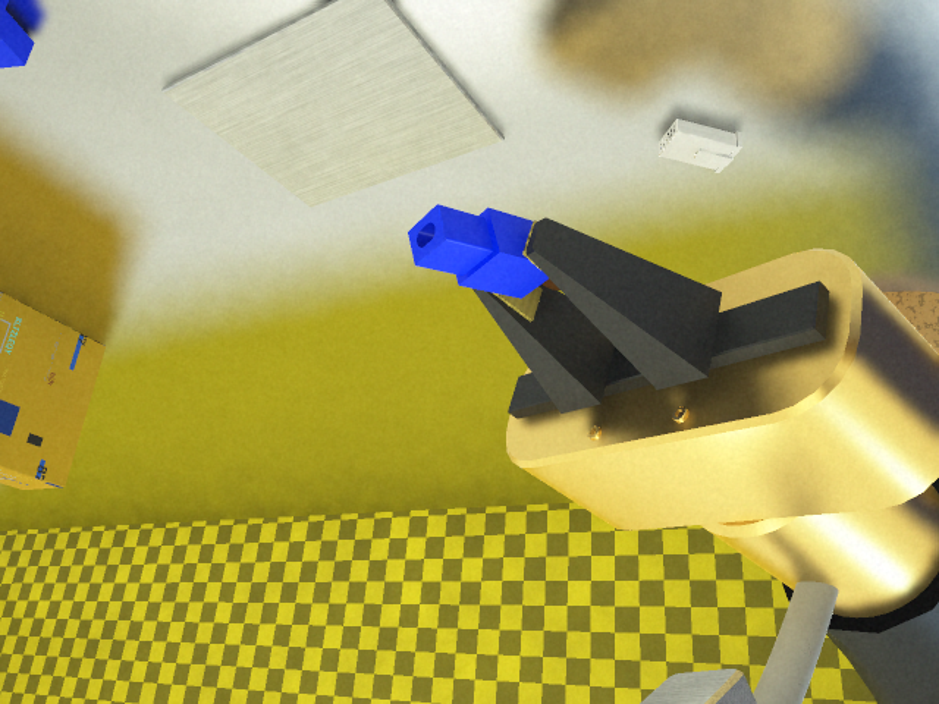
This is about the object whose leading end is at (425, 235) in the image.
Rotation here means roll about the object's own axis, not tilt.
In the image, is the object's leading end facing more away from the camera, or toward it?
Toward
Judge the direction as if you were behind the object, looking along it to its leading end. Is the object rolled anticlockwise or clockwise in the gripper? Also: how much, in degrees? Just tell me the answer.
Clockwise, 13°
